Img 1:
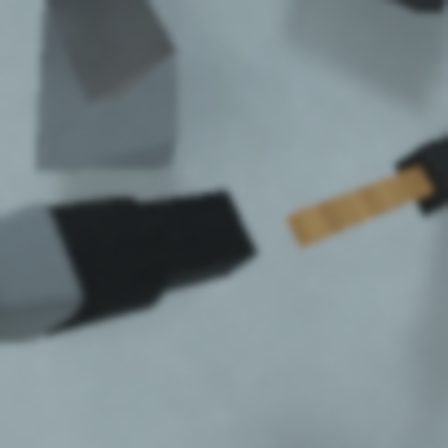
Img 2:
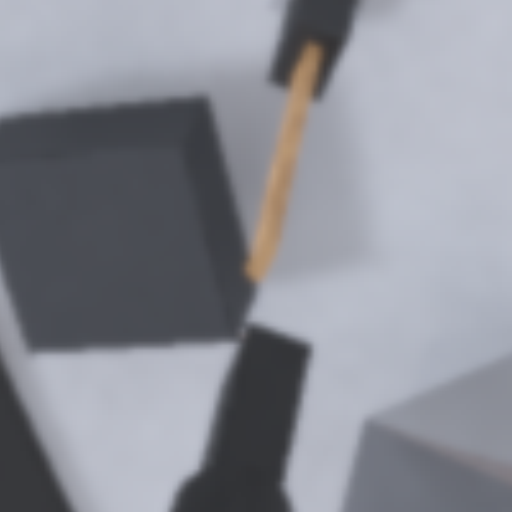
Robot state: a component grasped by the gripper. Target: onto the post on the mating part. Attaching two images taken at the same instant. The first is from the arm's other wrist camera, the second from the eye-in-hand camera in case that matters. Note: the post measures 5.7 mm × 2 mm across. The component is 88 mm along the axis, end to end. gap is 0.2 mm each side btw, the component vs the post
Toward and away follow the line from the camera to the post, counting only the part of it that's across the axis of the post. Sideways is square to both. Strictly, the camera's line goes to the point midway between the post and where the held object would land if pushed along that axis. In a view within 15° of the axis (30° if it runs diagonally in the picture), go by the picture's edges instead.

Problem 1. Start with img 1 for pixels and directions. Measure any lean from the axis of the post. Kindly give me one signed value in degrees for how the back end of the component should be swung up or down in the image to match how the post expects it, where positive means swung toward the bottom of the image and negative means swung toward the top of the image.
+5°

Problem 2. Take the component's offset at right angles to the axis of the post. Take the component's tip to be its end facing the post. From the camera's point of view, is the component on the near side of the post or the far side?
The far side.

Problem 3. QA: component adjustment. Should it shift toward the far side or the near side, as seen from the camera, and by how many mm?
Near side, 5 mm

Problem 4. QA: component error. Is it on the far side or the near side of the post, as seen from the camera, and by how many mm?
Far side, 5 mm

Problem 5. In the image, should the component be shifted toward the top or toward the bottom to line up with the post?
Toward the bottom
